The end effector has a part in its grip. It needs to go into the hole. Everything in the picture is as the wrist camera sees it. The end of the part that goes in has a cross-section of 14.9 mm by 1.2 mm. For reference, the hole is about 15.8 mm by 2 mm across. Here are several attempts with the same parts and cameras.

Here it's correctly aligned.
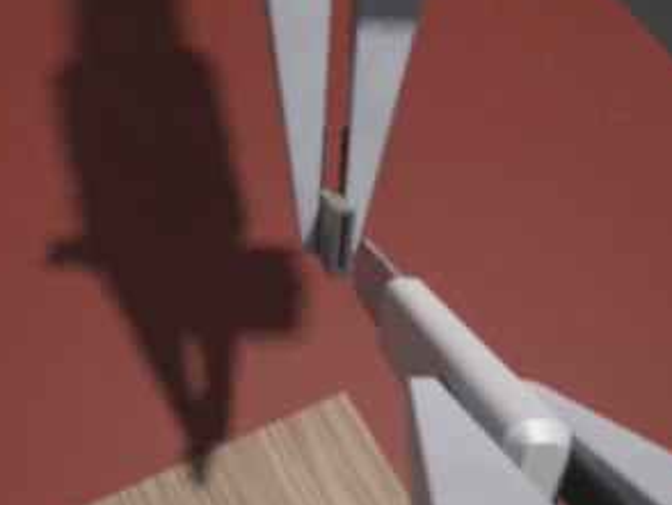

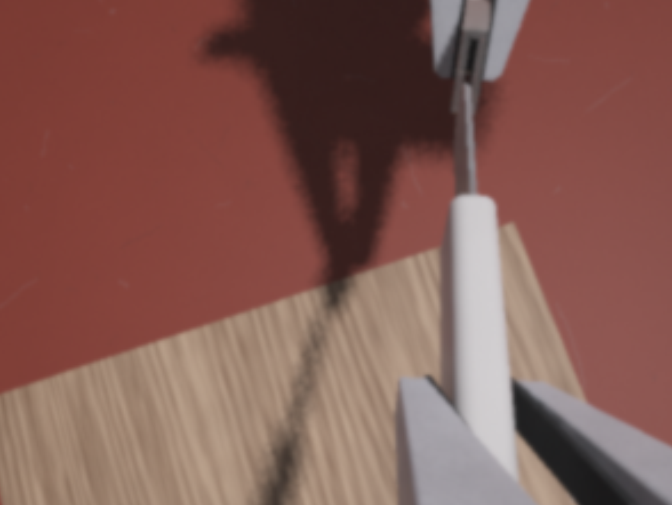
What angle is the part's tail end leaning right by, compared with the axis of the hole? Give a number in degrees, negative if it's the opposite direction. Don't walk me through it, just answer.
4

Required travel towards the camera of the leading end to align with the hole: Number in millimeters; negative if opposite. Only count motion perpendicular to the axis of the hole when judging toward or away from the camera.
4.3

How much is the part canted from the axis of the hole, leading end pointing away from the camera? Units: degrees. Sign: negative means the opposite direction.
-10

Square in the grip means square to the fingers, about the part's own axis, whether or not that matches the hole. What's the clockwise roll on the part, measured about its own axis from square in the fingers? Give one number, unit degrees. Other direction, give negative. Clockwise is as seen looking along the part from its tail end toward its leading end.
-5

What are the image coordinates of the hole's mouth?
(469,73)

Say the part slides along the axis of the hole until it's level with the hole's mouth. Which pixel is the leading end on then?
(461,91)

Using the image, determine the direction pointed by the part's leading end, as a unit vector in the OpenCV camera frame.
[0.19, -0.70, 0.68]

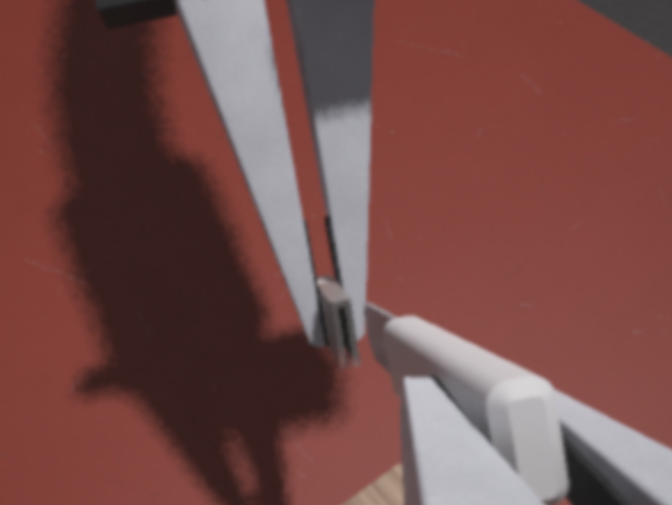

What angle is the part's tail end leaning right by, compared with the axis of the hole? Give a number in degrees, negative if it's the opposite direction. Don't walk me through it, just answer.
-1

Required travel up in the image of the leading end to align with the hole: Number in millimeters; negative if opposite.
-4.1

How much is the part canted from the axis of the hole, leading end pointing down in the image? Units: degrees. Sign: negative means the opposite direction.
6

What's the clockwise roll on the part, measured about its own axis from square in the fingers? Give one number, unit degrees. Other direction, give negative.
-14

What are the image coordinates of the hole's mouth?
(345,334)

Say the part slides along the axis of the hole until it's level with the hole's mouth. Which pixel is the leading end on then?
(361,320)

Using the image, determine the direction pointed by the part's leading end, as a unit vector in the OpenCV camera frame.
[0.03, -0.16, 0.99]

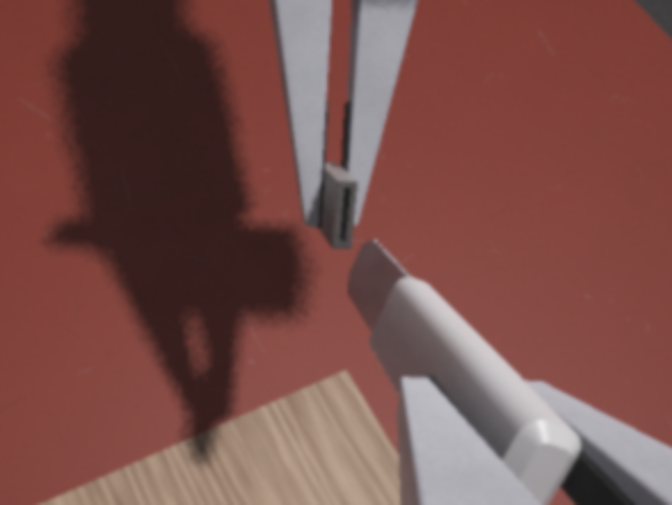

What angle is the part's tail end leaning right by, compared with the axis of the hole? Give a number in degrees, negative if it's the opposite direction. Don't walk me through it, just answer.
0

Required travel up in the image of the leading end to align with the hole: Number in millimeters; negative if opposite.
6.5

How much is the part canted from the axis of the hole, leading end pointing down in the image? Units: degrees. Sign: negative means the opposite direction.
0

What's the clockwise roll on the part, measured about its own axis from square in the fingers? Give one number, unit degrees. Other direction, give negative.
19

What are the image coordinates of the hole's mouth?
(345,215)

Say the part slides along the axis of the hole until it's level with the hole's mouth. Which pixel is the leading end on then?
(339,237)

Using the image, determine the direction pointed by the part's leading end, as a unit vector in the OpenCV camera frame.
[-0.01, -0.34, 0.94]

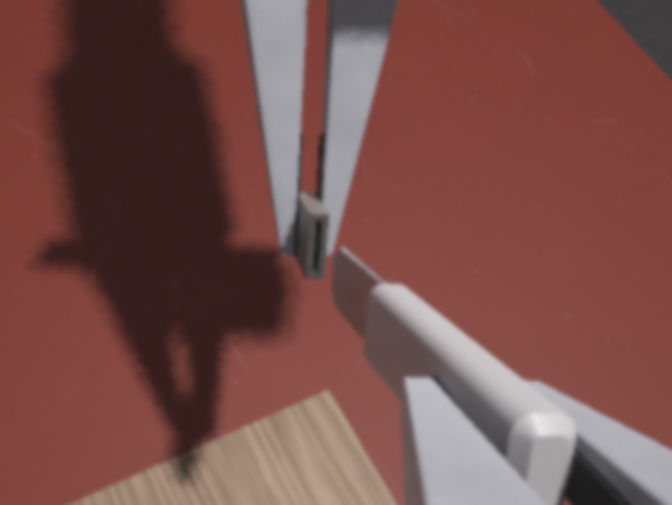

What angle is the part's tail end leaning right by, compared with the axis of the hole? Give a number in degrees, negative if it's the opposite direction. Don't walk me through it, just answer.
3

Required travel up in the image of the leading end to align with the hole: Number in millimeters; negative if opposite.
0.0

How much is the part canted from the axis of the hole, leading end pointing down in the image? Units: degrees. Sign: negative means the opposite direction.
2

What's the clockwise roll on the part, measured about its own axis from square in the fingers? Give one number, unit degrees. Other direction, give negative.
0

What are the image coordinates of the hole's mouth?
(317,246)

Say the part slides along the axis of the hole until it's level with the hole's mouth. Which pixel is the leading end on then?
(317,246)

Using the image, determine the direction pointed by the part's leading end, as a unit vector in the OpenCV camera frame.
[-0.07, -0.31, 0.95]

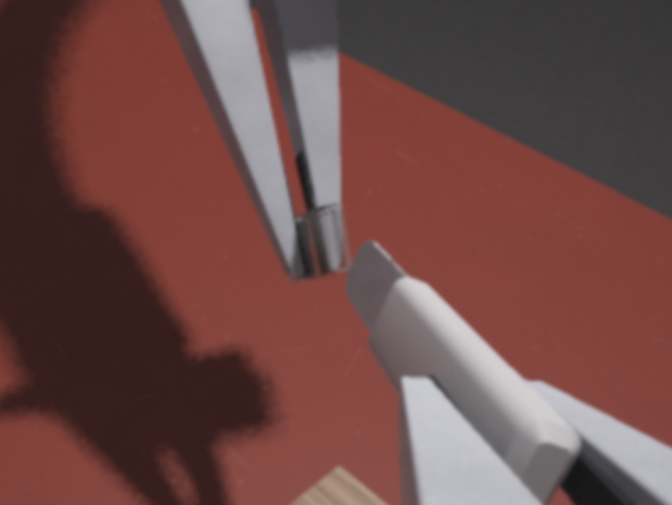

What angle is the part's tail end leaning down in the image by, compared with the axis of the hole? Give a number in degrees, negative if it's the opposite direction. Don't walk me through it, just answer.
14

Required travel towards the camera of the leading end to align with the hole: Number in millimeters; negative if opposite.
-3.5

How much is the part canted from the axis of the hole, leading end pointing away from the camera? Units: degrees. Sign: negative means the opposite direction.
15

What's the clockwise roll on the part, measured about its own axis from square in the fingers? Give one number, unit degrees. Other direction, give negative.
18

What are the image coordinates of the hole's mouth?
(338,238)

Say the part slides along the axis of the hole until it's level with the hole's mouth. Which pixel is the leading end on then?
(332,265)

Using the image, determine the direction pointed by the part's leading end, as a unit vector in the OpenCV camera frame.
[-0.01, -0.34, 0.94]

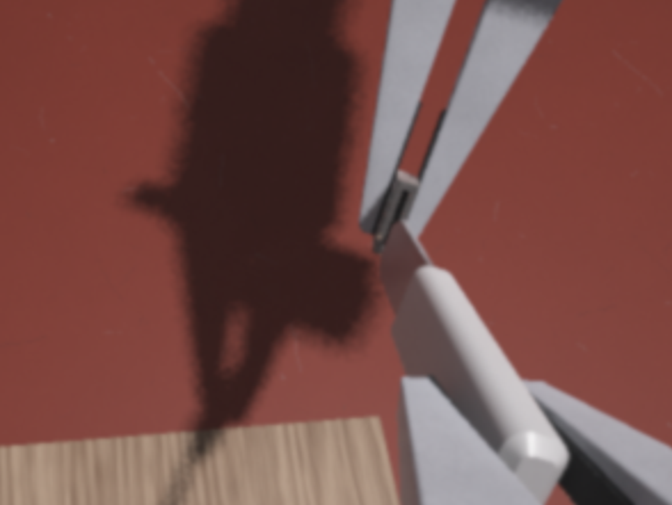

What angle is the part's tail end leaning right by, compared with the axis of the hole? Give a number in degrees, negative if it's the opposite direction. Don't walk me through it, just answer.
8

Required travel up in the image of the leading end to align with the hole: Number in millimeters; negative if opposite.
4.9

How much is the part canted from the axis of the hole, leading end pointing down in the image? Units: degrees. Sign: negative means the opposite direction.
-7

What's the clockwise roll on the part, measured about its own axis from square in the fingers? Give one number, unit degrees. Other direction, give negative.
15

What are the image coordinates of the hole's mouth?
(395,219)

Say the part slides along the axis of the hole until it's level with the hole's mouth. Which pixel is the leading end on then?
(387,239)

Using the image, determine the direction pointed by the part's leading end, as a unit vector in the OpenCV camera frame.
[0.07, -0.40, 0.92]

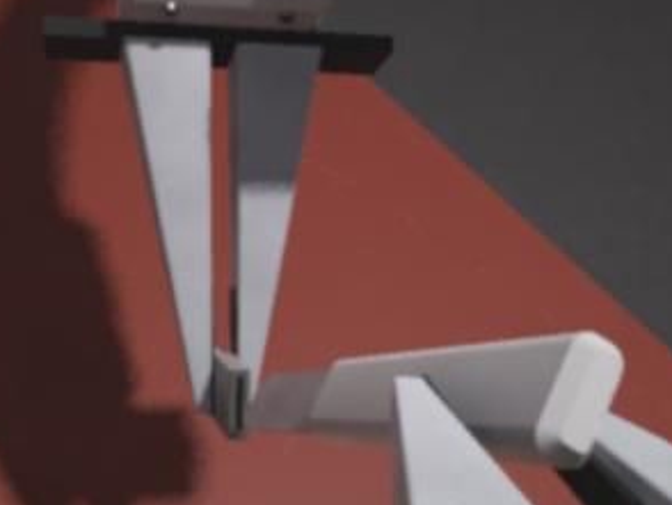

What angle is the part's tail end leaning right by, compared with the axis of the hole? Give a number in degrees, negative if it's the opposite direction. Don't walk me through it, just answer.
8

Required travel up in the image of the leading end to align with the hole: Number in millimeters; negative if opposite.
-2.4

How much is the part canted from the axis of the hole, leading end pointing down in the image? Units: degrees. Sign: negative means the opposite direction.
11

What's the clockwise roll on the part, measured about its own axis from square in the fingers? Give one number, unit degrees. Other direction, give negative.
26

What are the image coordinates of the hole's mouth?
(239,404)

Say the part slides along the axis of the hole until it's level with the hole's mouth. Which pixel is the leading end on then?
(245,395)

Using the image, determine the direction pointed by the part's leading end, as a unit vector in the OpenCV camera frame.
[-0.29, 0.05, 0.96]
